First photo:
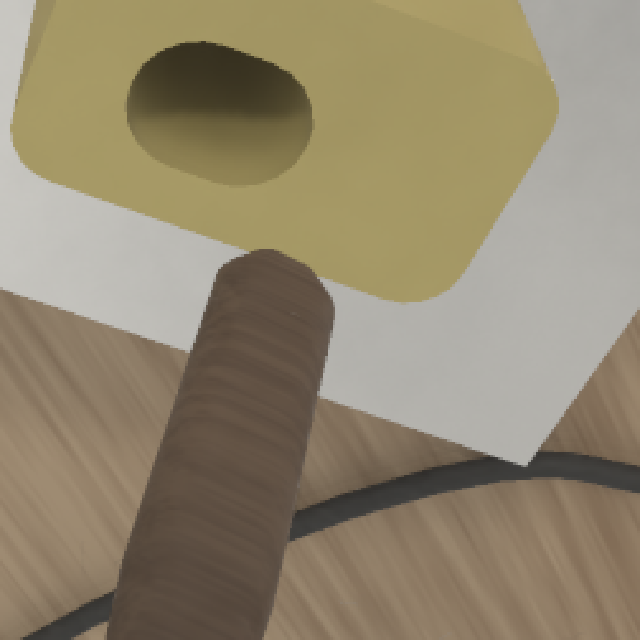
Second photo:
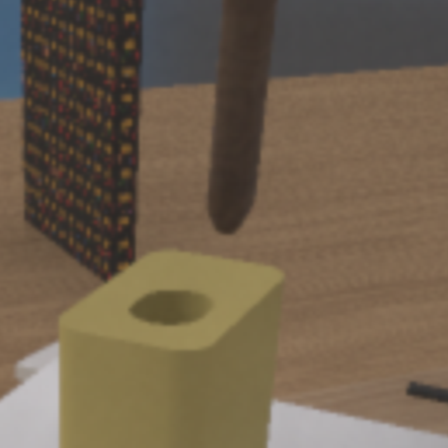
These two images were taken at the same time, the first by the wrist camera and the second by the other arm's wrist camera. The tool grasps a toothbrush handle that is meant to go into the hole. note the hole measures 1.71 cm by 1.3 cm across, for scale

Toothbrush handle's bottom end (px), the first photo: (281, 273)
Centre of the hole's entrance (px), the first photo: (219, 116)
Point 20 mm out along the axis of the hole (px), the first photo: (223, 231)
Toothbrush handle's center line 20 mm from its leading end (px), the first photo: (243, 414)
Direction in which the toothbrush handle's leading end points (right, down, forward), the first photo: [0.25, -0.58, 0.78]
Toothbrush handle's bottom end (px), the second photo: (228, 225)
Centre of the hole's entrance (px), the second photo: (172, 306)
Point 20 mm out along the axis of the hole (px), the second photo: (178, 187)
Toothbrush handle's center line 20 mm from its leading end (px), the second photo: (240, 108)
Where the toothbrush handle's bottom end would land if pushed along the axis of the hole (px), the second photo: (223, 297)
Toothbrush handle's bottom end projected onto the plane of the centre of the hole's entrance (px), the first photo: (274, 201)

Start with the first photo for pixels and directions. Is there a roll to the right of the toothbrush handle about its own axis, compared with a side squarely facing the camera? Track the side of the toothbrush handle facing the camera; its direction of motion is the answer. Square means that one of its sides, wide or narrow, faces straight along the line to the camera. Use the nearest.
Yes

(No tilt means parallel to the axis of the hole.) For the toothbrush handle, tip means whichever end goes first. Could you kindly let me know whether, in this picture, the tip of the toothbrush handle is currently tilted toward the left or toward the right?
The tip is tilted toward the right.

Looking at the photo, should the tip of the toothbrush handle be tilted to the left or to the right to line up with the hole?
To the left.

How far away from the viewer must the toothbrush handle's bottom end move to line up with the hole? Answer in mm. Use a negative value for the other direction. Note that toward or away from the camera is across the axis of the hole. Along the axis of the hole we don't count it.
-9.3

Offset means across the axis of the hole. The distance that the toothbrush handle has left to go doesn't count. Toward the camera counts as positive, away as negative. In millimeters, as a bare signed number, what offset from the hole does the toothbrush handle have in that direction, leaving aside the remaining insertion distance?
-9.3

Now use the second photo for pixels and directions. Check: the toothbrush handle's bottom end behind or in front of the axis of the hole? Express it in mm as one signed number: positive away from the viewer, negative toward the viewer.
5.6
